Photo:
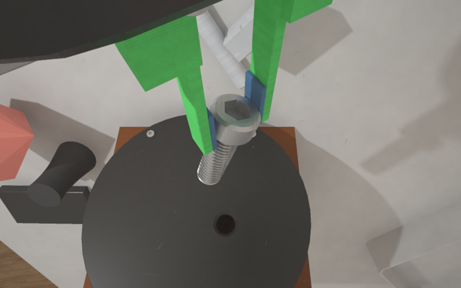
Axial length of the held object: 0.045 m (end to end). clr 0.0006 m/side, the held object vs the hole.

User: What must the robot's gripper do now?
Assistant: Swing the held object's tail end 18° to the left and 12° toward the bottom of the picture, pivoting on its tip. Shift the held object 5 mm to the right and 12 mm toward the bottom of the picture. Then guide it straight in.
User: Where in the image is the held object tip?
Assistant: (208, 174)
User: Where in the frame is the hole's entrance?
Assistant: (225, 223)
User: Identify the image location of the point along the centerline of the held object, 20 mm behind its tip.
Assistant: (219, 150)
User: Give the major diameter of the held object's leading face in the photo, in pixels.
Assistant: 24 px
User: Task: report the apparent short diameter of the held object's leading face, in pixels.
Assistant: 20 px
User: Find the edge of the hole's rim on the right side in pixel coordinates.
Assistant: (235, 223)
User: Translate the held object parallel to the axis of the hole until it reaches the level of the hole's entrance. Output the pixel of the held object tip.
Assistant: (218, 206)
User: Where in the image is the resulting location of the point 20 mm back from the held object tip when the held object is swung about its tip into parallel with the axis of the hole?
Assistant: (204, 158)
